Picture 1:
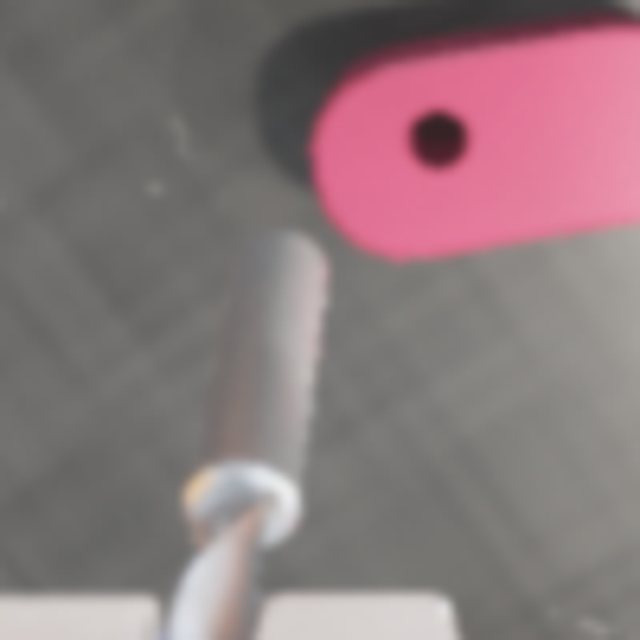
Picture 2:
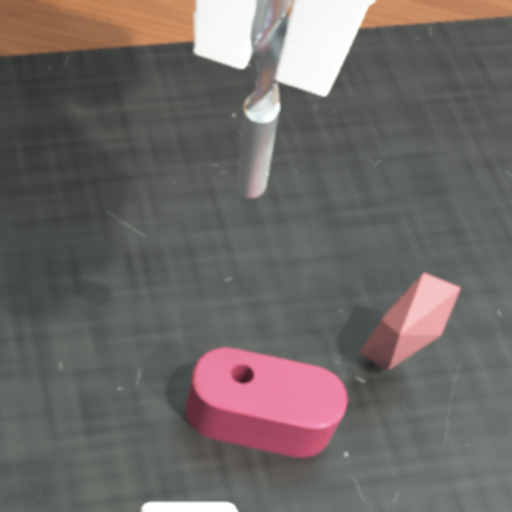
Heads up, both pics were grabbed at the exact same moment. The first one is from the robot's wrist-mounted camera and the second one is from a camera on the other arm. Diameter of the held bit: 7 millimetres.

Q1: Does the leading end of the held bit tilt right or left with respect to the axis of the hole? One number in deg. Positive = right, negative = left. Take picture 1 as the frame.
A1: 0
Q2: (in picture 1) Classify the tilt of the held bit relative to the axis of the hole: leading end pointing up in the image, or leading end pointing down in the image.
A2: Up
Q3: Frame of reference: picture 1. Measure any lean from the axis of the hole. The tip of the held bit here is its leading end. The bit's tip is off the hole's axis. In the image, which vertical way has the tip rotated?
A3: Up
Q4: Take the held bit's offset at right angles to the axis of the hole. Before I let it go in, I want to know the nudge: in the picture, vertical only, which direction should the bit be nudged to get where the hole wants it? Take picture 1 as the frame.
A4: Down
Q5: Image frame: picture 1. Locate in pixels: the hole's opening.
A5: [438, 140]
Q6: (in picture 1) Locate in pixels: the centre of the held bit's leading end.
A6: [279, 264]
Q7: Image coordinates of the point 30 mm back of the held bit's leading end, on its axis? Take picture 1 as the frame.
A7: [237, 530]
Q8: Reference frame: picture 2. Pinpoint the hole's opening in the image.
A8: [242, 374]
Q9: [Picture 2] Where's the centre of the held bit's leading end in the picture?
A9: [251, 185]
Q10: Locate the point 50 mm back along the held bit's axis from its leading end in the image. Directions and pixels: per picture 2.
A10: [273, 22]
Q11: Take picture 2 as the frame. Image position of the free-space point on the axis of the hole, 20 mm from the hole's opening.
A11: [256, 330]
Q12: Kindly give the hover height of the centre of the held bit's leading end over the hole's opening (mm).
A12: 63.6 mm
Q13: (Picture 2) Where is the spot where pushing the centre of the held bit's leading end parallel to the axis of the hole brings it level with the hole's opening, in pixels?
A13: [209, 355]
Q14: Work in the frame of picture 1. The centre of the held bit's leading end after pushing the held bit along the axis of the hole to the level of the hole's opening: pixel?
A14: [334, 121]
